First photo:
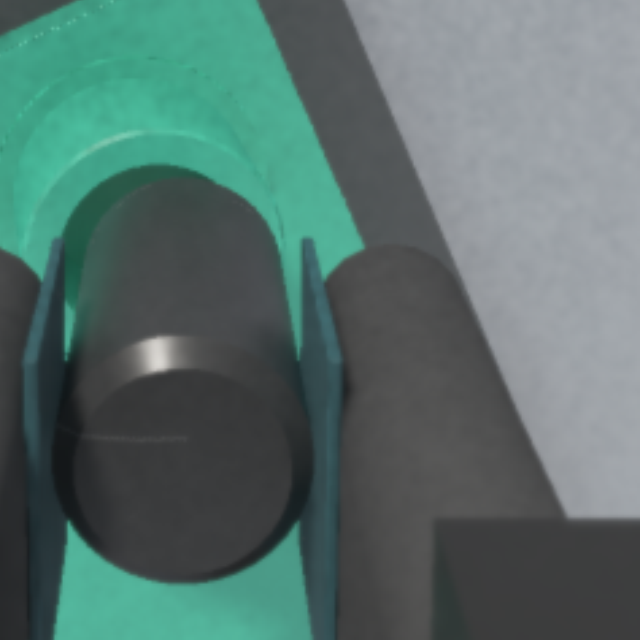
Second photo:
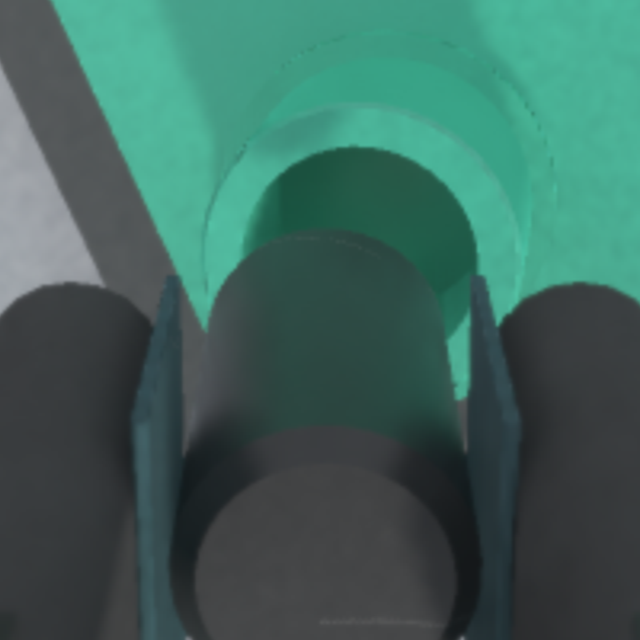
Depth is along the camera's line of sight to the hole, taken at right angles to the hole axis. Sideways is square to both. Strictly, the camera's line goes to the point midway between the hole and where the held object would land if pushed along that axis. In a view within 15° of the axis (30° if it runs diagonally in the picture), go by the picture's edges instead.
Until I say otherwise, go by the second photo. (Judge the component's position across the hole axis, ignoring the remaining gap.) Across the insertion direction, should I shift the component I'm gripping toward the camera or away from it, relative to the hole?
I should shift it toward the camera.
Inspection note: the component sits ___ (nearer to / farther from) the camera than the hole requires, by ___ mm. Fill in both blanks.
Farther from, 3.0 mm
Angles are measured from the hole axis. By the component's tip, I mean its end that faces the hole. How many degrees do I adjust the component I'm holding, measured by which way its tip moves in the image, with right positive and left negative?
7.8°
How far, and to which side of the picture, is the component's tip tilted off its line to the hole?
7.8° to the left
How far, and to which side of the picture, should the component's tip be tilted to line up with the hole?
7.8° to the right
